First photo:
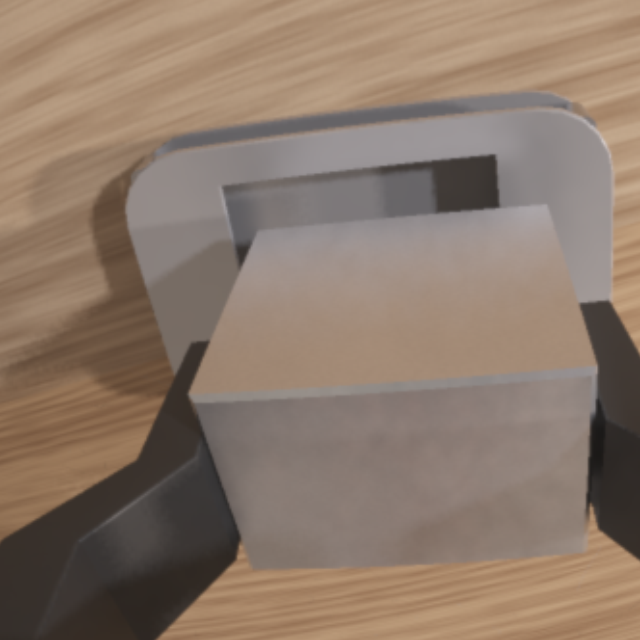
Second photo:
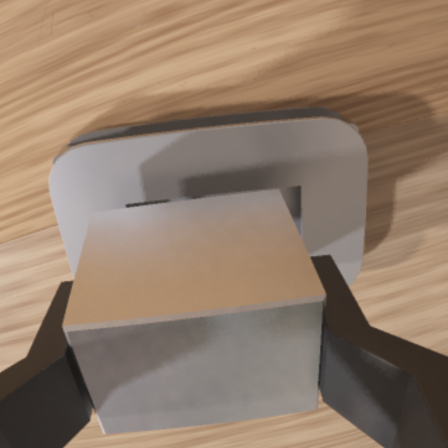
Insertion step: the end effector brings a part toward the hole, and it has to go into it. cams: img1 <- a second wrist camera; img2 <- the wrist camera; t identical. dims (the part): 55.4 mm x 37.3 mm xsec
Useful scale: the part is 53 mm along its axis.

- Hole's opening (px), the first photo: (367, 253)
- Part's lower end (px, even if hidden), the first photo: (411, 299)
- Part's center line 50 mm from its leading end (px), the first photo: (403, 472)
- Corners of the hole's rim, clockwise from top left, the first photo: (218, 186), (496, 153), (506, 316), (256, 341)
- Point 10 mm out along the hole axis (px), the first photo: (366, 277)
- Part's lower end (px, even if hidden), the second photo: (192, 252)
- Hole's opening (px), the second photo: (218, 245)
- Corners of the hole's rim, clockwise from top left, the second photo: (125, 204), (301, 185), (302, 283), (145, 299)
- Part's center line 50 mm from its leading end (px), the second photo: (202, 367)
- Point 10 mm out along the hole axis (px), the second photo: (220, 262)
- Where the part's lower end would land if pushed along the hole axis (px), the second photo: (192, 234)
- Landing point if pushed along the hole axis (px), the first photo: (410, 272)
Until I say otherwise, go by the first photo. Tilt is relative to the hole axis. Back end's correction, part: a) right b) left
a
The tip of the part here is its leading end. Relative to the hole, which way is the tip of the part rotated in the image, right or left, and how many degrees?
Right, 2 degrees
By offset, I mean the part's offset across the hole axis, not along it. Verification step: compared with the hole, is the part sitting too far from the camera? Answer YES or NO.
YES
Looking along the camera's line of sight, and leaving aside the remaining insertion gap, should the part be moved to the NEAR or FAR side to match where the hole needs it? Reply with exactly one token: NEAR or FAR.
NEAR
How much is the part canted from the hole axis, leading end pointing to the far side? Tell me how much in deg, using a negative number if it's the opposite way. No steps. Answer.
0
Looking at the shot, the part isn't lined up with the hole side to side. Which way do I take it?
Left
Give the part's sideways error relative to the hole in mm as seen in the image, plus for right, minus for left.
+9.0 mm
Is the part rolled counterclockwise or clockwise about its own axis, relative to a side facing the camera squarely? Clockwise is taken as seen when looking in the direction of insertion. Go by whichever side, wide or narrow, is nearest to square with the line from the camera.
Counterclockwise
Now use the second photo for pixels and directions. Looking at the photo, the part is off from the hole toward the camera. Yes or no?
Yes
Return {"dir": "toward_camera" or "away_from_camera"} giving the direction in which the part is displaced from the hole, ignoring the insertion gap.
{"dir": "toward_camera"}
